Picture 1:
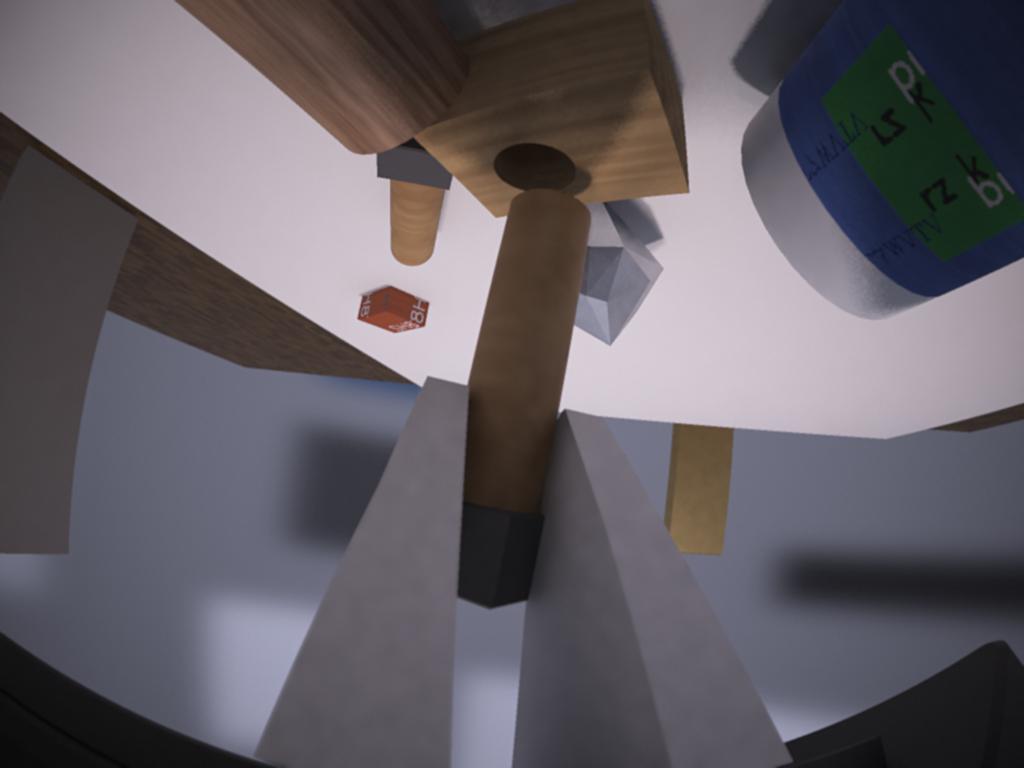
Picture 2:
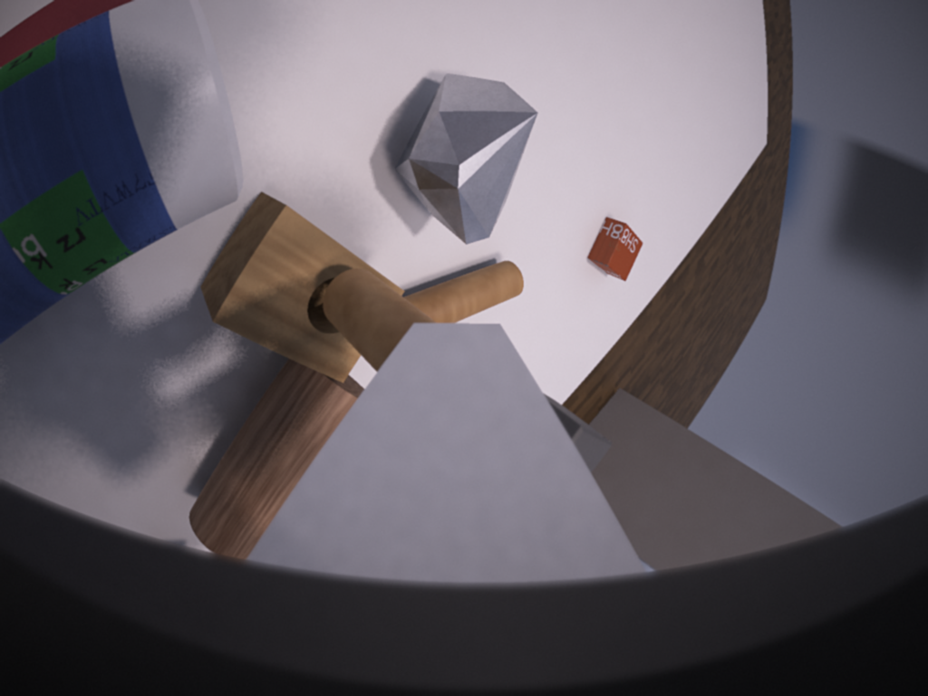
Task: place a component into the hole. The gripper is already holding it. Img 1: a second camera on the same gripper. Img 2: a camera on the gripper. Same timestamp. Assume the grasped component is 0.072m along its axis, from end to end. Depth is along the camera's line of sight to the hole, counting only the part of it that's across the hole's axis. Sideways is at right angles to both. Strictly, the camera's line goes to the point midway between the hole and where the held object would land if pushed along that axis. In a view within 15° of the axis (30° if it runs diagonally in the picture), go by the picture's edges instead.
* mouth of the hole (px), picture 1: (534, 169)
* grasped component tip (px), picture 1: (551, 210)
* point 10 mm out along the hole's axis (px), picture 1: (529, 209)
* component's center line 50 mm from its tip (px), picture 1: (499, 463)
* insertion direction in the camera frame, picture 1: [0.13, -0.97, 0.20]
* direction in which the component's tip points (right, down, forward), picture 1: [0.19, -0.96, 0.21]
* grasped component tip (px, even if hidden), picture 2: (350, 297)
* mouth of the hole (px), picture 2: (335, 306)
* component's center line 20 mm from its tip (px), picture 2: (389, 332)
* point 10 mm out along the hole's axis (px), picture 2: (350, 319)
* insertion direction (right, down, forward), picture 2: [-0.63, -0.42, 0.65]
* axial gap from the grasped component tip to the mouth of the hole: 7.5 mm
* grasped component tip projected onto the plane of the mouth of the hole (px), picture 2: (339, 287)
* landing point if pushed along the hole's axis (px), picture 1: (554, 181)
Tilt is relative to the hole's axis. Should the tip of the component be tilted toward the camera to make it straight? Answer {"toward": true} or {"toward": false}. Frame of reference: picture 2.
{"toward": false}
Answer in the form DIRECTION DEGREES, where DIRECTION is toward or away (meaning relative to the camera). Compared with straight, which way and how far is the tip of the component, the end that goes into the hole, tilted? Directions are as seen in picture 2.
toward 3.5
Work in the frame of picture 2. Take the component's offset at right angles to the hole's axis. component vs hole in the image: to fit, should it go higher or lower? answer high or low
low
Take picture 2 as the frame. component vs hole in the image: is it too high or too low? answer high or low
high
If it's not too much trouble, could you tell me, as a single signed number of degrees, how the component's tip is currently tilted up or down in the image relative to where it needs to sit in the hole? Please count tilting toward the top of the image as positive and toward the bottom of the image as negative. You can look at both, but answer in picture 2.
+2.1°
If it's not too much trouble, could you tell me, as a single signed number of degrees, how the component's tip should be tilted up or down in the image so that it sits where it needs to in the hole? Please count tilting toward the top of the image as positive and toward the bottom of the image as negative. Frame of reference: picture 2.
-2.1°
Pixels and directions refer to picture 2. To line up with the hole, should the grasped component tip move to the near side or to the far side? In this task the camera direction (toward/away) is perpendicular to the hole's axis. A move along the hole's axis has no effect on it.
far side
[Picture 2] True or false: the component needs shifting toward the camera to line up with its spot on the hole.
False
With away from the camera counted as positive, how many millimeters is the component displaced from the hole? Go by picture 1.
3.1 mm
